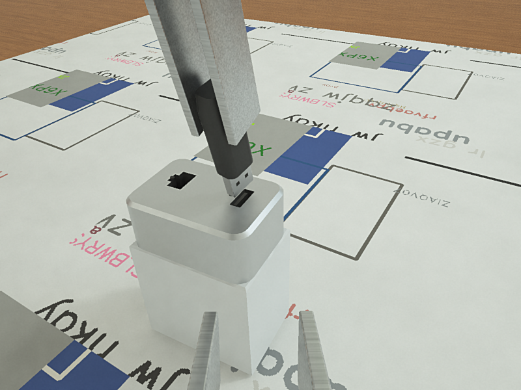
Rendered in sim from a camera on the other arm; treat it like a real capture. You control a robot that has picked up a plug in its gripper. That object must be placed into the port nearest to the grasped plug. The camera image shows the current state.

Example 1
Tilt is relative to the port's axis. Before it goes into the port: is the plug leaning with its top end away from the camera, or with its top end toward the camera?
toward
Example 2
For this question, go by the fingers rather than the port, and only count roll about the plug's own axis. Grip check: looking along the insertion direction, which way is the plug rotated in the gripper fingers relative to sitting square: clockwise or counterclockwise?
Clockwise
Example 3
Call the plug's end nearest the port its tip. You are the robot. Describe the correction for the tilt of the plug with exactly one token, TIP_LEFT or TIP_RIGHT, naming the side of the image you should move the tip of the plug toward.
TIP_LEFT
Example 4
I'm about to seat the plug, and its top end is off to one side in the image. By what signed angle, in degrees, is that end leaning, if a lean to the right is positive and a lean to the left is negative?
-7.7°
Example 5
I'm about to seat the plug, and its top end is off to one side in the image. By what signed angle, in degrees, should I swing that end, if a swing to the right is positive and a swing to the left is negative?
7.7°
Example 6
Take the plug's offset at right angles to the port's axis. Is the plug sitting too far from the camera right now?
Yes
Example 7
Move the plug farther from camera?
No
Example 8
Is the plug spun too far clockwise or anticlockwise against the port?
clockwise
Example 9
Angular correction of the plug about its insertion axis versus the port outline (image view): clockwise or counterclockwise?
counterclockwise
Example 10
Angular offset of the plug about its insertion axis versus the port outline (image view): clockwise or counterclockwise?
clockwise
